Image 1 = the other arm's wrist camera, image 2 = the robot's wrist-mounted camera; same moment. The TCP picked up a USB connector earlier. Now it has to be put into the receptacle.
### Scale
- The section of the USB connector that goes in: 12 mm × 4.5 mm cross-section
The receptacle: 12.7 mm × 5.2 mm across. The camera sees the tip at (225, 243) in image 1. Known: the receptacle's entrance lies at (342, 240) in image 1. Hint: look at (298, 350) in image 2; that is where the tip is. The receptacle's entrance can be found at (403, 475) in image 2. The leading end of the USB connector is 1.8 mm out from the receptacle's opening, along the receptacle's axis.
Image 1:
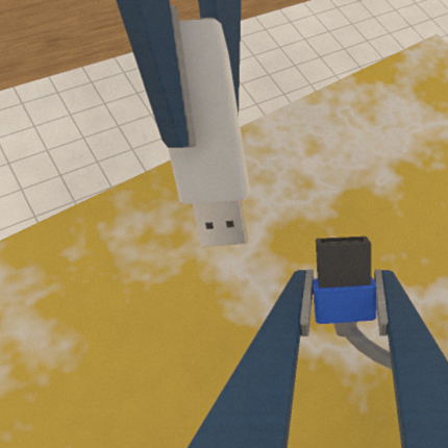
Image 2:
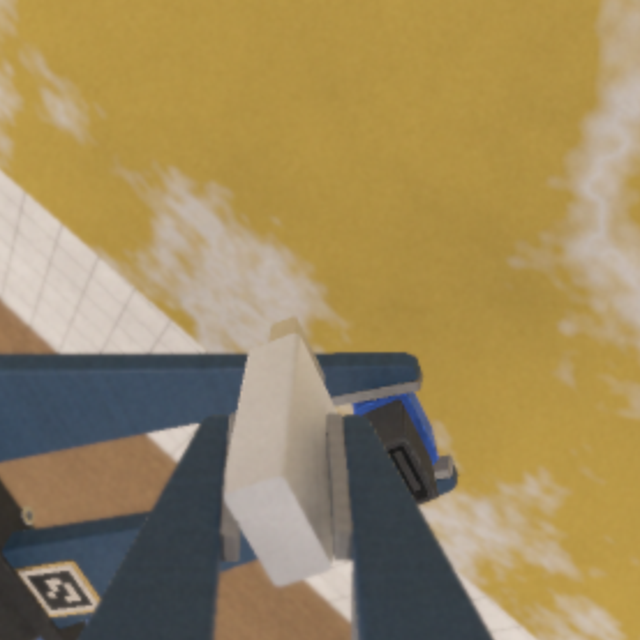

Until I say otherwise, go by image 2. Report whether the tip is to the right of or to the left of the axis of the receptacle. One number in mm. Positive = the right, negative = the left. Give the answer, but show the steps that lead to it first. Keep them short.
Tip at (298, 350), receptacle at (403, 475)
Gap along the axis ≈ 1.8 mm
Pushed straight in, it lands at (298, 345)
Its miss has a component of 90.6 px to the left
Scale that way ≈ 5.74 px/mm
Offset = 90.6 / 5.74 = 15.8 mm
Final answer: -15.8
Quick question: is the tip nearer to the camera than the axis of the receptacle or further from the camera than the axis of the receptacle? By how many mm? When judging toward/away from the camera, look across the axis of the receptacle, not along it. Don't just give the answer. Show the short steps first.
Image 2: tip at (298, 350), receptacle at (403, 475)
Image 1: tip at (225, 243), receptacle at (342, 240)
Let g be the gap along the axis, d the offset away from image 2's camera, and s the offset to the right in image 2
s ≈ -15.8 mm
In image 2 it looks -23.3 mm out along the axis: 0.58 g + 0.81 d + 0.06 s = -23.3
In image 1 it looks -0.2 mm out along the axis: 0.97 g - 0.06 d + 0.23 s = -0.2
Solving: g = 1.8 mm, d = -28.9 mm
Final answer: nearer, 28.9 mm
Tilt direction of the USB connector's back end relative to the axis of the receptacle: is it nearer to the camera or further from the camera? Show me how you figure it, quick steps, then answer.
If it were straight, the USB connector would be seen about 28° from end-on
It's seen about 26° from end-on
Its back end leans 28 - 26 = 2° nearer to the camera, so its tip points further from the camera
Final answer: nearer
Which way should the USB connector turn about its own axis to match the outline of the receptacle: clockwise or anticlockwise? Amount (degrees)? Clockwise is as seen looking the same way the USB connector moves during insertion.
anticlockwise, 3 deg
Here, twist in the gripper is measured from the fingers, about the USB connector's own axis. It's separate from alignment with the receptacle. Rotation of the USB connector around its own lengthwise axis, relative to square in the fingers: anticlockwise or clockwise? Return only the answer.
anticlockwise
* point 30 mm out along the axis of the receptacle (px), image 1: (339, 129)
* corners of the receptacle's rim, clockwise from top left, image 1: (320, 238), (363, 236), (365, 241), (321, 243)
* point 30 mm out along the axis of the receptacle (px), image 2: (421, 583)
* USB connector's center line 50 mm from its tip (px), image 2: (279, 528)
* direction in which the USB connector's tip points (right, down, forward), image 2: [0.02, -0.56, 0.83]
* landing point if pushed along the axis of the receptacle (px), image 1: (226, 250)
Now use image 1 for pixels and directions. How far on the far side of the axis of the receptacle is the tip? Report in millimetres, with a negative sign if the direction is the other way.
-4.0
